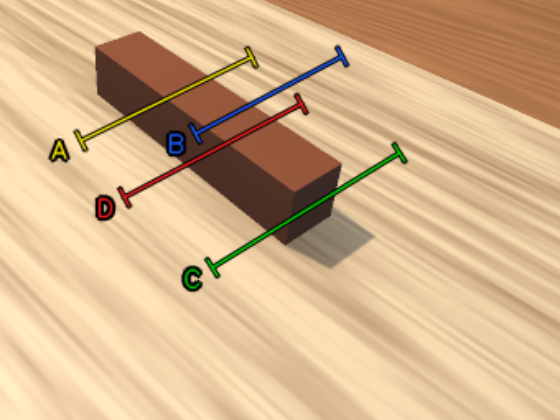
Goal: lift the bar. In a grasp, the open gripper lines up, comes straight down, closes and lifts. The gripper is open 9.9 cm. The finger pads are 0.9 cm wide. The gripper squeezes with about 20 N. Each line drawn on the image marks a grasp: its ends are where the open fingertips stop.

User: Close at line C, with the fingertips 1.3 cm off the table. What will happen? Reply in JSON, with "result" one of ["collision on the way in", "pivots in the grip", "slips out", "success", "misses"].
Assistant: {"result": "success"}
